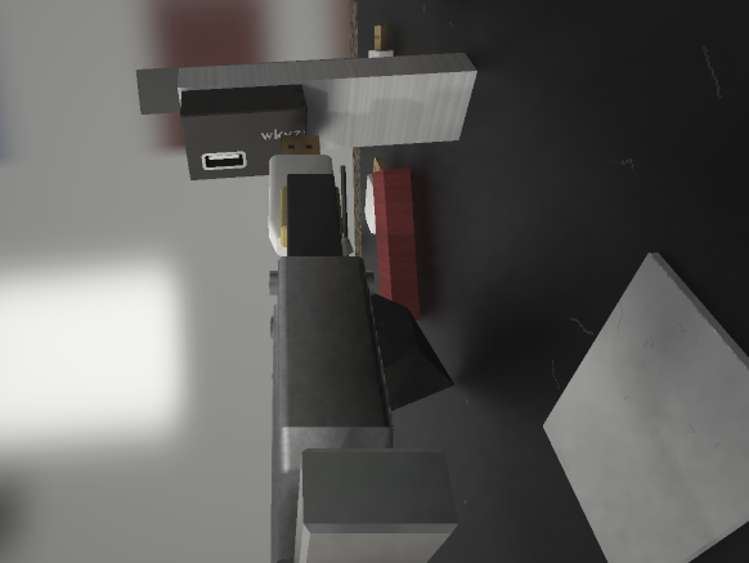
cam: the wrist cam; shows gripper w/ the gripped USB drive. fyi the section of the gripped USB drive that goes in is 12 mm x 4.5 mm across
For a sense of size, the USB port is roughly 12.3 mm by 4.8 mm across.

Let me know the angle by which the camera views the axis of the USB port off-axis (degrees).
38
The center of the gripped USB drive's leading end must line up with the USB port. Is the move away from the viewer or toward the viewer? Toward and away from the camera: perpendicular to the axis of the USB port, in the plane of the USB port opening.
away
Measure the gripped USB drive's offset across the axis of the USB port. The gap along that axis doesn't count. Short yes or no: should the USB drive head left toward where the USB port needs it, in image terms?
Yes
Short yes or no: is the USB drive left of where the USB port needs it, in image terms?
No
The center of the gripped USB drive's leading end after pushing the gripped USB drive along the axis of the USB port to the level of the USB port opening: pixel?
(297,131)
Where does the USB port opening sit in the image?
(224,160)
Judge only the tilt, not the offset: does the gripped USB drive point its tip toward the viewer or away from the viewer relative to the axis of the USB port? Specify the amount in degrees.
2° toward
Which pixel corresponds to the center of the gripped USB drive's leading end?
(299,140)
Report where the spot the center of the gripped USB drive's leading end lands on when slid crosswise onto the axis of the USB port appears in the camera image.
(224,170)
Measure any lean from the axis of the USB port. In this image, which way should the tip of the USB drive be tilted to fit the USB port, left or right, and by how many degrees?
Left, 6 degrees
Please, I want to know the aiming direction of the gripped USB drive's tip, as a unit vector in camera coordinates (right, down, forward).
[0.00, -0.72, 0.69]
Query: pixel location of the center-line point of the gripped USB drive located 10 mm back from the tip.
(300,161)
